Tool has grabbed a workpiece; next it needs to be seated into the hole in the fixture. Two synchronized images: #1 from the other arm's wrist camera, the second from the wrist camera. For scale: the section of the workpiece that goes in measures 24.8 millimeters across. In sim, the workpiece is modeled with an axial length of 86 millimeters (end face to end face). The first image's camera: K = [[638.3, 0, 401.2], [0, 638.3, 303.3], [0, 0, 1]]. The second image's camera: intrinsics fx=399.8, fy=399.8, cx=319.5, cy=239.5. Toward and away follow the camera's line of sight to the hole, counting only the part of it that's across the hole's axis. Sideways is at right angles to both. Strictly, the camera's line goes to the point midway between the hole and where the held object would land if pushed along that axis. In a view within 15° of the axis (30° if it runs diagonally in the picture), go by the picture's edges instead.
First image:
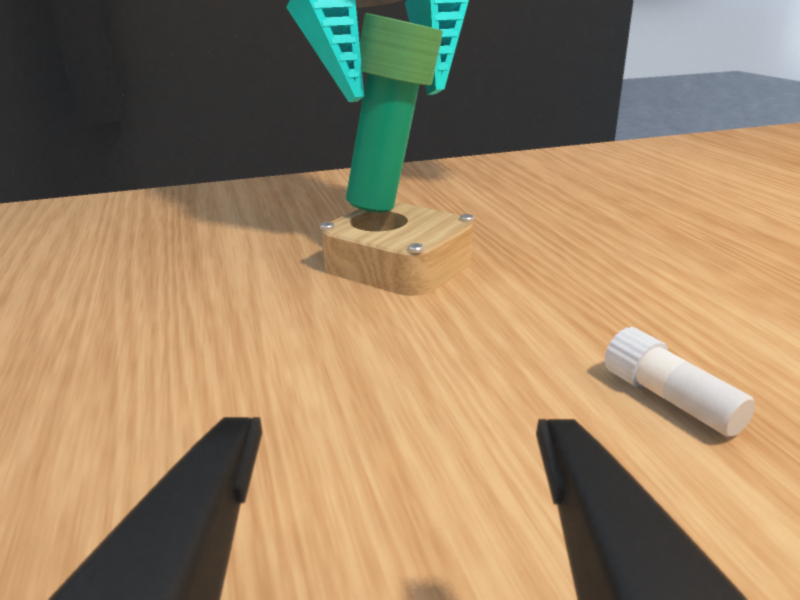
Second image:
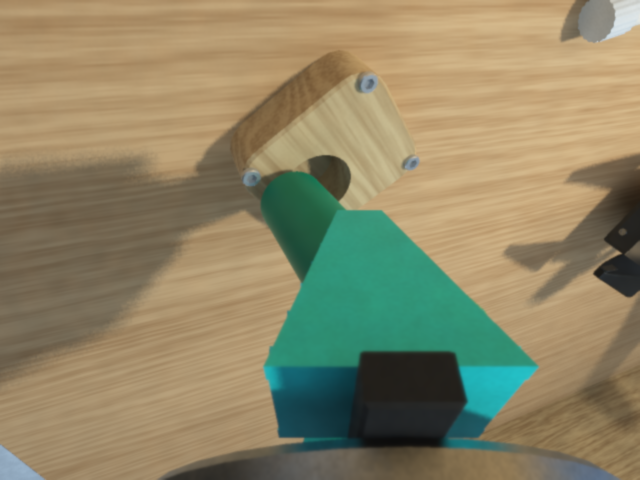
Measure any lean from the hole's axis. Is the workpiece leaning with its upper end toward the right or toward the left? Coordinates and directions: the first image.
Its upper end is leaning toward the right.
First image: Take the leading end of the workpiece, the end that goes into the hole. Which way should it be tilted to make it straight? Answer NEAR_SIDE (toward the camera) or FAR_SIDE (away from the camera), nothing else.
FAR_SIDE
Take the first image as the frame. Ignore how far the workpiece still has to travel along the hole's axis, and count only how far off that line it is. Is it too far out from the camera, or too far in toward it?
Too far out from the camera, 12 mm.
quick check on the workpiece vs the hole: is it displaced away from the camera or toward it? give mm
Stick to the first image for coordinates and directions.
away from the camera, 12 mm
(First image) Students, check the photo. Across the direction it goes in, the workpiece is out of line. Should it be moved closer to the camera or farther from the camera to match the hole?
Closer
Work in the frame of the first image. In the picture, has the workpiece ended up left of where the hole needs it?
Yes
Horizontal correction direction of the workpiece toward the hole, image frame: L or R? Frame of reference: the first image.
R
